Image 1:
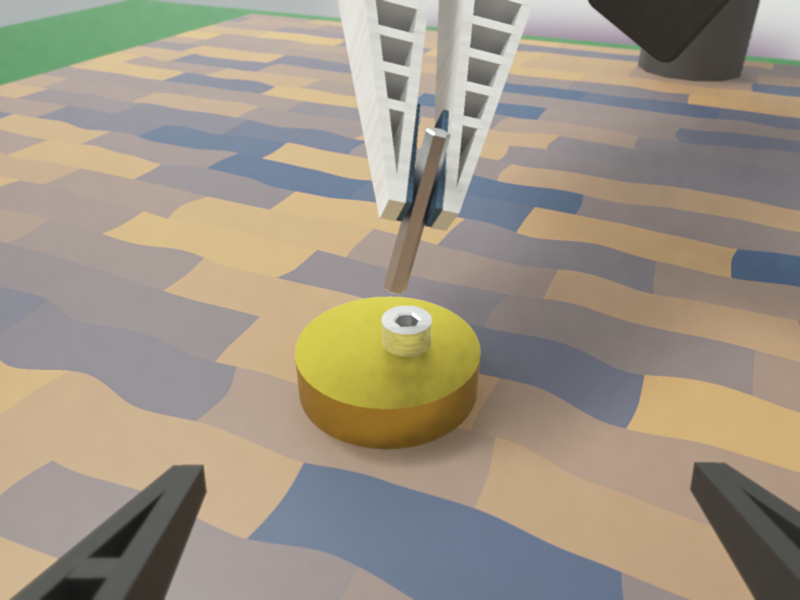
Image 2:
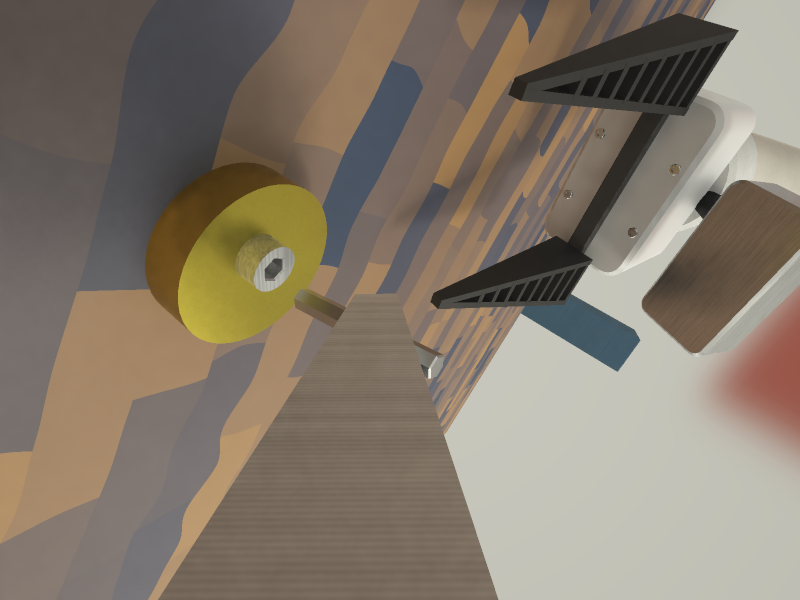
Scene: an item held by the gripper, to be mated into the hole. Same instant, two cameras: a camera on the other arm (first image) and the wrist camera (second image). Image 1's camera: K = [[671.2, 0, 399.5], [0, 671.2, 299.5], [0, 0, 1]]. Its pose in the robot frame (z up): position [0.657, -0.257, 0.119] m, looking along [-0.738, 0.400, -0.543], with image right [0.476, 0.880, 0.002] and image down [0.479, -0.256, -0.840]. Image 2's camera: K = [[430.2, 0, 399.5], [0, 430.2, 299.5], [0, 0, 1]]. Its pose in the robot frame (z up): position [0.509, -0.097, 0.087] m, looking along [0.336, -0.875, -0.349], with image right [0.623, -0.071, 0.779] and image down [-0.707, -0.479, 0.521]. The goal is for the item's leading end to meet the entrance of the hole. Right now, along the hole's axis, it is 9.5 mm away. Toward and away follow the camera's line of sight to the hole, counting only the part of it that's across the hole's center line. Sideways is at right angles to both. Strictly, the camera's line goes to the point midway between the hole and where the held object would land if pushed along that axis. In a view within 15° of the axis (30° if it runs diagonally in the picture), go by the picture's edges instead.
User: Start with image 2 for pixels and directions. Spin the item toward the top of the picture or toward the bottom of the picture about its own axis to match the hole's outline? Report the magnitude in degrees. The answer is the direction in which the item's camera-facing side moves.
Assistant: down, 1°

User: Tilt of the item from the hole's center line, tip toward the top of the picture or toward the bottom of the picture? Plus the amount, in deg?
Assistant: down, 7°

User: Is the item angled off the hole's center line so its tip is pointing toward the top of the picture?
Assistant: no

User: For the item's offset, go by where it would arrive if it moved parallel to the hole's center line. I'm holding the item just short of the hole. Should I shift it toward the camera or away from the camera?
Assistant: I should shift it toward the camera.

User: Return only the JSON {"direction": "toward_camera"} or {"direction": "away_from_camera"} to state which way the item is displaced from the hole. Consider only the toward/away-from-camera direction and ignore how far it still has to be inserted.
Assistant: {"direction": "away_from_camera"}

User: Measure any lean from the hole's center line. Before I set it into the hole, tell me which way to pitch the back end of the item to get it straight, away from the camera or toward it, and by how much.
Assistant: Away from the camera by 12°

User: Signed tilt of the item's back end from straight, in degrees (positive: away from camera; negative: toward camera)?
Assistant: -12°
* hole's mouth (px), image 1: (406, 319)
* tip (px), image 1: (394, 289)
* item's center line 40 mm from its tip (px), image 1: (437, 136)
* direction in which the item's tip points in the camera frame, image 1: [-0.24, 0.84, 0.49]
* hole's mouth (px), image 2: (275, 269)
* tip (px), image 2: (301, 298)
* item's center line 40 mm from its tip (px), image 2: (432, 364)
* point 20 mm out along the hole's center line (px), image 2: (332, 311)
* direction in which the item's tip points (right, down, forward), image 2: [-0.78, -0.34, 0.52]
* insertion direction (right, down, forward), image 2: [-0.78, -0.52, 0.35]
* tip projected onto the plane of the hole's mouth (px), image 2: (275, 278)
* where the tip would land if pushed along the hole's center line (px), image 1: (394, 320)

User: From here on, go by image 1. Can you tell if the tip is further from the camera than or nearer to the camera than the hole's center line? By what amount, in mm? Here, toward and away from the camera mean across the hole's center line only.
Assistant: 0 mm

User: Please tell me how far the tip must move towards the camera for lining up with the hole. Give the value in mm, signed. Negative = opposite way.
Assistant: 0
